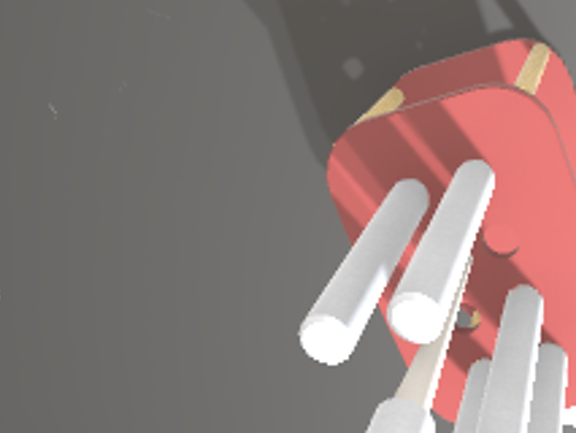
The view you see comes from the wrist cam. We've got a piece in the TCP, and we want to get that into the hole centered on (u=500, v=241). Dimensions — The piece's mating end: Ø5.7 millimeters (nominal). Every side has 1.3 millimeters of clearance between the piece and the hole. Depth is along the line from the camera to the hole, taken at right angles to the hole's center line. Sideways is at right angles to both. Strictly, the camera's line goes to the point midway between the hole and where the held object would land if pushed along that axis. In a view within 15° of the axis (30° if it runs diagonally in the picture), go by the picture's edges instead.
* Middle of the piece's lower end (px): (470, 257)
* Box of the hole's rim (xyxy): [482, 224, 519, 258]
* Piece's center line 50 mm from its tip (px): (410, 406)
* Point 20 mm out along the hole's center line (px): (489, 281)
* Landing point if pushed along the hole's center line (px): (486, 212)
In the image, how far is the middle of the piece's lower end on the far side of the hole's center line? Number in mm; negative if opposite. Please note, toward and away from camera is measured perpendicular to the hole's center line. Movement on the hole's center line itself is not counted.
-5.5
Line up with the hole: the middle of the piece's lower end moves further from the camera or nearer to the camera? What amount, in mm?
Further, 5.5 mm
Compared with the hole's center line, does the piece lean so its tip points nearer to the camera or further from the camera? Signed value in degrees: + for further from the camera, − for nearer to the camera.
-2
